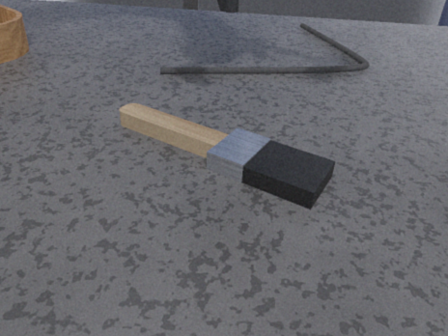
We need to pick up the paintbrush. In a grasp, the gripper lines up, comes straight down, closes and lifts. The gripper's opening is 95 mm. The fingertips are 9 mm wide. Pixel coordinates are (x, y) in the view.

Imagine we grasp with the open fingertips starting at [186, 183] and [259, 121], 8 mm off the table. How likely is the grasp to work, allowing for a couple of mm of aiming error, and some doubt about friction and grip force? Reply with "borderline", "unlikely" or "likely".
likely
